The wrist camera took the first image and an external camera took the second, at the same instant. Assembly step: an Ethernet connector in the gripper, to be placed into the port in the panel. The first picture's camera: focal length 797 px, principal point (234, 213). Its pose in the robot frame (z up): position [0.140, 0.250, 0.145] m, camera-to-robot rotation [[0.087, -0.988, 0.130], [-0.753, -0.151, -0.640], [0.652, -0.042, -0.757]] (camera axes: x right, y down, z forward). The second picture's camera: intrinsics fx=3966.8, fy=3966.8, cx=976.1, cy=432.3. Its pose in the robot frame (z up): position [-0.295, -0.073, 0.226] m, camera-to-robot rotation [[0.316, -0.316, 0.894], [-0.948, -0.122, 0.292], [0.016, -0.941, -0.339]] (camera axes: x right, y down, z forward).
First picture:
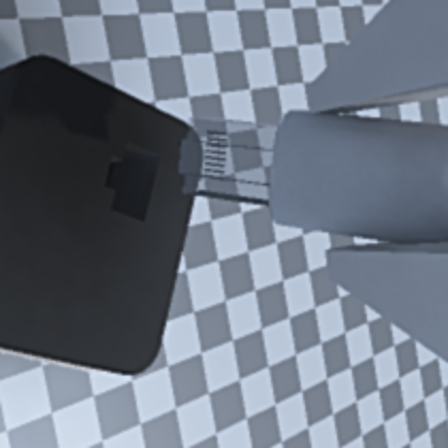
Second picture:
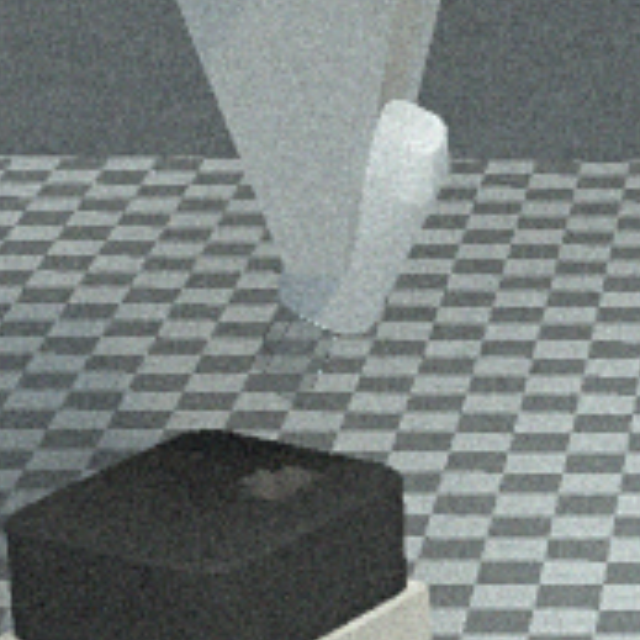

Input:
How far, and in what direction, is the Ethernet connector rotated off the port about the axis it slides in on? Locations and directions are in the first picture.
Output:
23 degrees counterclockwise
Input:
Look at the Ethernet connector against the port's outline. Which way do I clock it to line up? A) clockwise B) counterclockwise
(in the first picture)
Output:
A
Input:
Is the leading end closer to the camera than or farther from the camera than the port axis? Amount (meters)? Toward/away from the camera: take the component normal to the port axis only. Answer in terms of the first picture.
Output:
farther, 0.0014 m
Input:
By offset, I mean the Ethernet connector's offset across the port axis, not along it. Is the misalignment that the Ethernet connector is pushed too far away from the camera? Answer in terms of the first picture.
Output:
Yes
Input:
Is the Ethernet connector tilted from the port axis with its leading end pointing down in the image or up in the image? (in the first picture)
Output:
up
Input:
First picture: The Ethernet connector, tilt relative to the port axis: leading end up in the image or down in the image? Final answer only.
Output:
up
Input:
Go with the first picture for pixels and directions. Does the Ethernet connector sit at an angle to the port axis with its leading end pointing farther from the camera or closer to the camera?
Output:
closer
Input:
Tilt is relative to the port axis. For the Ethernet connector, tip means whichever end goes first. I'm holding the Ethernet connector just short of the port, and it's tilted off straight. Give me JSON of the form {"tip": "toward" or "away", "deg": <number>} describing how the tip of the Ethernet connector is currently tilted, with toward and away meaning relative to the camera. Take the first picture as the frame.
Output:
{"tip": "toward", "deg": 27}
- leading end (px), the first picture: (193, 154)
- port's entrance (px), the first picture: (136, 182)
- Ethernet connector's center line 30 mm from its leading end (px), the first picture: (385, 179)
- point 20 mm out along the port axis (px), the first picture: (211, 172)
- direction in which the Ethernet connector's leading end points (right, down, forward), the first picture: [-0.92, -0.14, 0.35]
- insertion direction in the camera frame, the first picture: [-0.65, 0.04, 0.76]
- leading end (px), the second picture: (291, 374)
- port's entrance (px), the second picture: (282, 483)
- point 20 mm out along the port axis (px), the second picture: (275, 345)
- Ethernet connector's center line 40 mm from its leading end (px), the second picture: (398, 154)
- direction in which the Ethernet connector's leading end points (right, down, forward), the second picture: [-0.44, 0.72, 0.53]
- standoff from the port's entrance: 0.0148 m
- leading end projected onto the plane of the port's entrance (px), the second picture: (295, 475)
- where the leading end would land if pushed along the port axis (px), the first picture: (140, 163)
